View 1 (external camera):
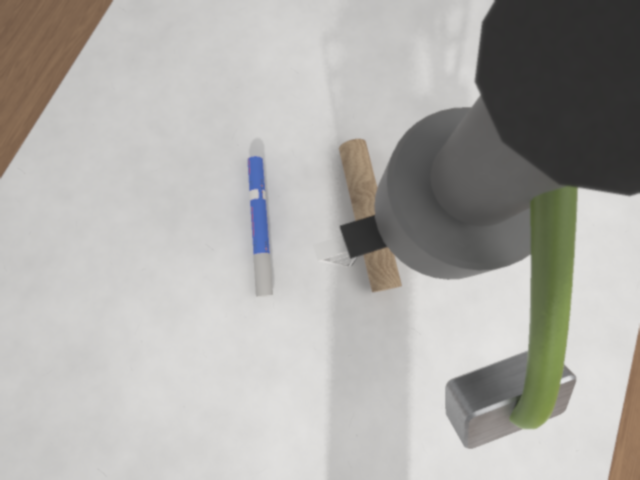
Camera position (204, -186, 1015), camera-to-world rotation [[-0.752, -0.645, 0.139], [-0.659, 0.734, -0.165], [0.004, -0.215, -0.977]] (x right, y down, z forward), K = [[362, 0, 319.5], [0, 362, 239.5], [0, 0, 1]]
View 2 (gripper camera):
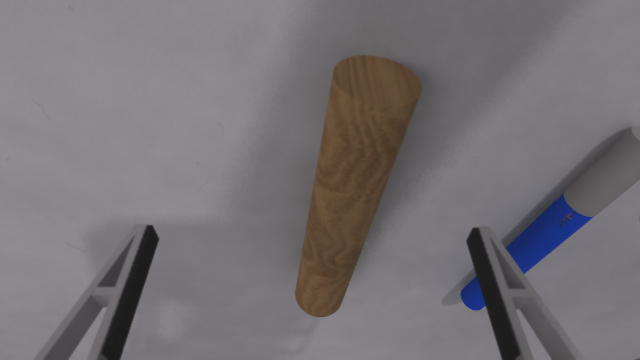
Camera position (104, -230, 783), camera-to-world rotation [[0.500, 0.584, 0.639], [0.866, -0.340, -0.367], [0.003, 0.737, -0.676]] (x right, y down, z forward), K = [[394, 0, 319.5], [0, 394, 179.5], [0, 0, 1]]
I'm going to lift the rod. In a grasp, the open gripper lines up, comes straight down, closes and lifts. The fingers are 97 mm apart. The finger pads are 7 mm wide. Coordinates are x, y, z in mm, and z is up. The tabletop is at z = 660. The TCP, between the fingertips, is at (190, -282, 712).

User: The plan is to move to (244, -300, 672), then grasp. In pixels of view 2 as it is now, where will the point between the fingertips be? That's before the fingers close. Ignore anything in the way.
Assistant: (340, 229)

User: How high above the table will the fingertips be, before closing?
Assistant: 12 mm

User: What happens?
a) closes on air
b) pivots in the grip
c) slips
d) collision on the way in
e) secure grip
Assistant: e
